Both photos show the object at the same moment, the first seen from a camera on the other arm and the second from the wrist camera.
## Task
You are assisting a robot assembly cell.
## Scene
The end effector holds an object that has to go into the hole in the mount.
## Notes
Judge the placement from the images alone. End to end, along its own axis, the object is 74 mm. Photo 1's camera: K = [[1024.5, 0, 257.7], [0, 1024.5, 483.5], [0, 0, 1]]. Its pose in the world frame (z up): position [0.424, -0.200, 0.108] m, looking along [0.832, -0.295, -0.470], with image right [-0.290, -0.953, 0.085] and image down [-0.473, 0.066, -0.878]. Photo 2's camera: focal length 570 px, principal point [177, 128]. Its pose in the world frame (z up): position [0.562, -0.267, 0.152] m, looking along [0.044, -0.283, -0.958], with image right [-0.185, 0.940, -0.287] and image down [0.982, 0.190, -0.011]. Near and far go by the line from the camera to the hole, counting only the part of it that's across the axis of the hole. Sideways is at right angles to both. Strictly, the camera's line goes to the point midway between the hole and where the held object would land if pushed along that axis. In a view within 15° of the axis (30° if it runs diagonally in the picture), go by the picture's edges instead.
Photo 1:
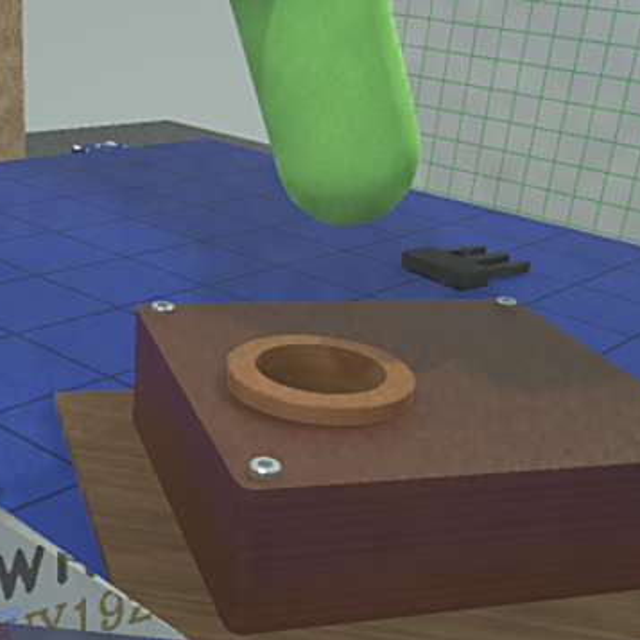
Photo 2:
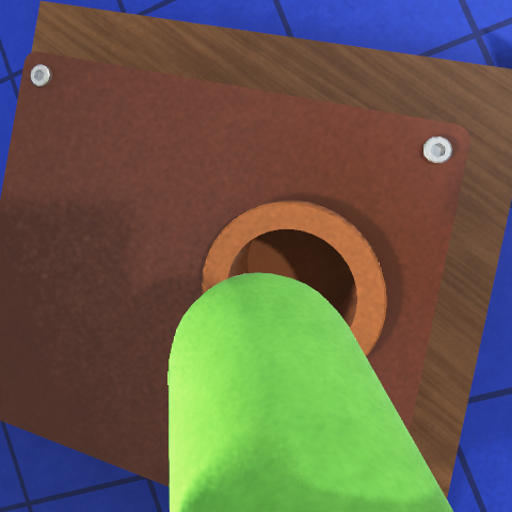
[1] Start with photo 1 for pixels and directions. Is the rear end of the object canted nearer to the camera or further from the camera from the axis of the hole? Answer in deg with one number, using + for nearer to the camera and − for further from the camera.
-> -1

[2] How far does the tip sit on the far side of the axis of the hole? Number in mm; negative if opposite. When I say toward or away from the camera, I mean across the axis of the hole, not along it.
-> -1.1

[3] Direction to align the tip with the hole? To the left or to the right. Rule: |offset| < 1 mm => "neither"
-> Left
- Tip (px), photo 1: [365, 220]
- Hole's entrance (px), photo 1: [321, 367]
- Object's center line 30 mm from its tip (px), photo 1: [320, 45]
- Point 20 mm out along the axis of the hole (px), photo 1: [333, 266]
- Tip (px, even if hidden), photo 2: [249, 319]
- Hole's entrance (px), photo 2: [289, 293]
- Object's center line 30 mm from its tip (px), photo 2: [292, 480]
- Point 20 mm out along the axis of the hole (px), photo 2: [278, 325]
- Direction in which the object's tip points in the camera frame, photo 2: [-0.02, -0.21, 0.98]
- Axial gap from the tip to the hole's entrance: 29.3 mm
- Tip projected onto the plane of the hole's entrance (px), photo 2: [273, 274]
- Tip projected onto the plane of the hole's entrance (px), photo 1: [344, 372]

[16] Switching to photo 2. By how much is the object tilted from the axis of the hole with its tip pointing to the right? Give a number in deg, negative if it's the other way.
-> -21

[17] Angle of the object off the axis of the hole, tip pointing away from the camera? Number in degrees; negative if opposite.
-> -6

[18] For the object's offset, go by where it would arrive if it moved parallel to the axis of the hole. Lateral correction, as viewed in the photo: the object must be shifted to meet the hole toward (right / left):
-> Right

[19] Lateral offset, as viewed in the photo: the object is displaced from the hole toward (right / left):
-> Left
